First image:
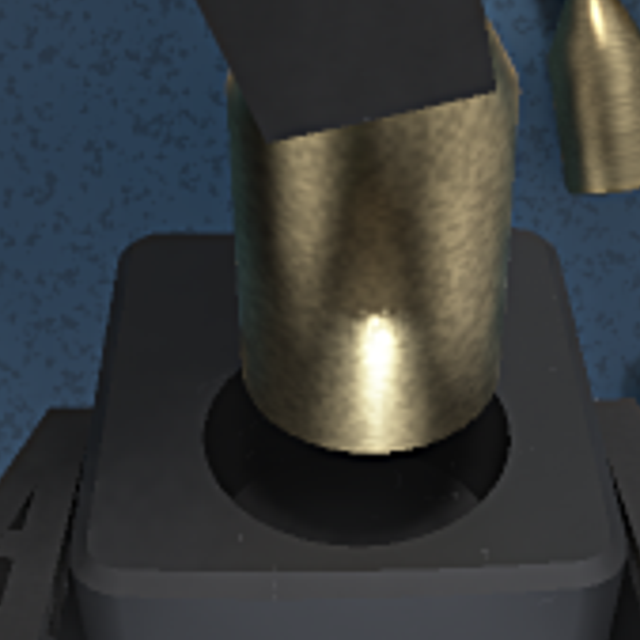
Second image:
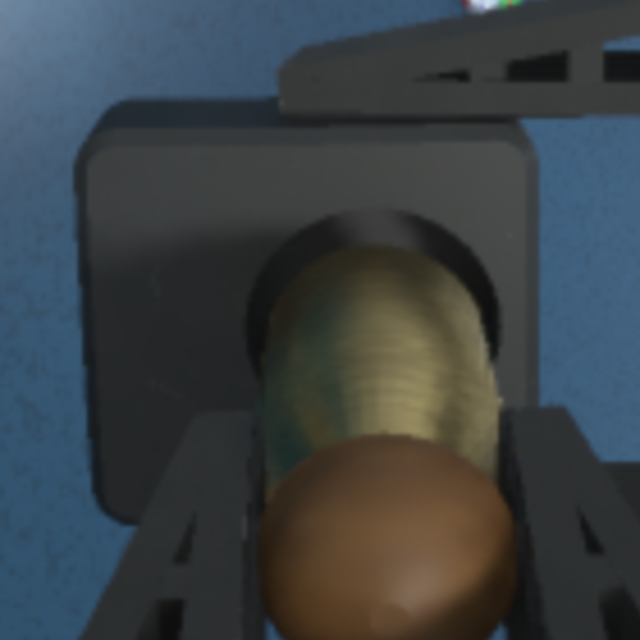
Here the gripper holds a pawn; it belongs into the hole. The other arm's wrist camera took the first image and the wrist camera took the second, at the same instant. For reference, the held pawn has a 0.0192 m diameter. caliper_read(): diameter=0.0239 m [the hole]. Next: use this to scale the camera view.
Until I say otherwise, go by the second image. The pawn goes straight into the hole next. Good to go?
Yes. It's lined up and straight, so slide it straight in.
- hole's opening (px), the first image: [356, 431]
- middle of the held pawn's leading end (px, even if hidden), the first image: [370, 366]
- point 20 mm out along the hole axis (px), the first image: [359, 232]
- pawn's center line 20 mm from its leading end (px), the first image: [372, 148]
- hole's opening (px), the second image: [373, 329]
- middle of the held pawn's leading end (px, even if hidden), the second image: [374, 344]
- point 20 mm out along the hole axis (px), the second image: [378, 405]
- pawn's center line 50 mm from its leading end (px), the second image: [389, 606]
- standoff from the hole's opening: 7.1 mm
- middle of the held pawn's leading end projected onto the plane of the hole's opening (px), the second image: [373, 319]
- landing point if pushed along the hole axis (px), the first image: [369, 431]
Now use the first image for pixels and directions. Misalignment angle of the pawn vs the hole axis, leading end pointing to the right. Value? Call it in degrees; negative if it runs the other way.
0
